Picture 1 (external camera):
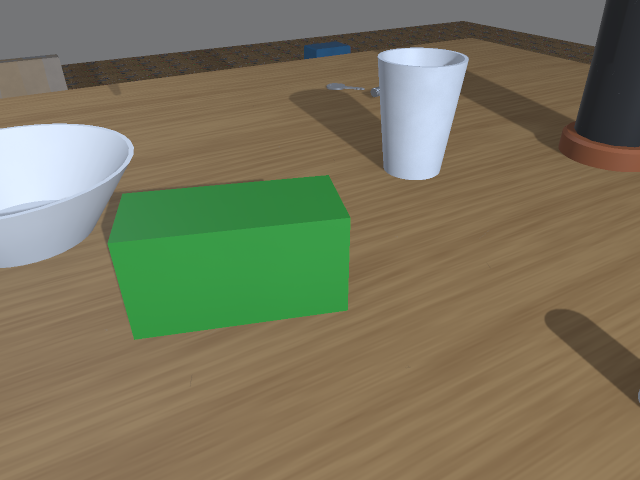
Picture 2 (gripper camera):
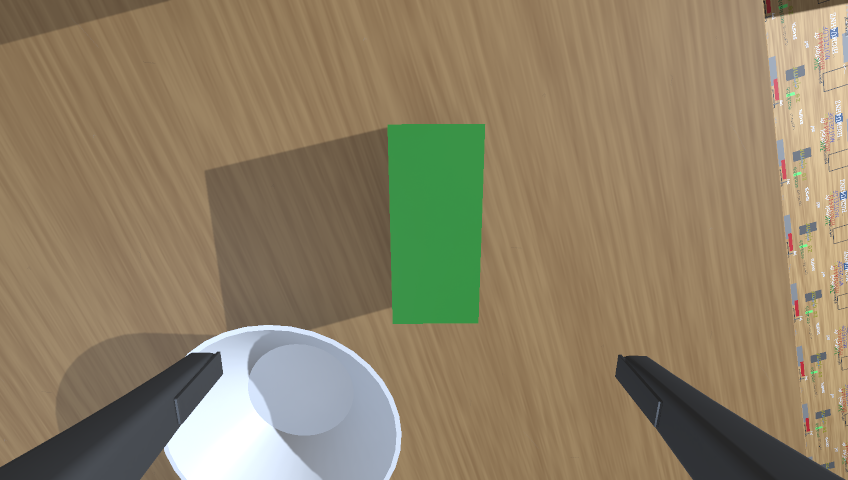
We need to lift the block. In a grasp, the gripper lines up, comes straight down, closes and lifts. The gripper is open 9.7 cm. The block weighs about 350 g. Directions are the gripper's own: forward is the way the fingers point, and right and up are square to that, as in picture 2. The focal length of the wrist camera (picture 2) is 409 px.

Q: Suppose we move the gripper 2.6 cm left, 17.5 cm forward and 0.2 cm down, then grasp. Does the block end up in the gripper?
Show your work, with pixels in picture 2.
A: Open fingertips: (308, 219) and (455, 220)
Their height above the table: 2.9 cm
Way in: a finger hits the block at (459, 227).
Answer: No.
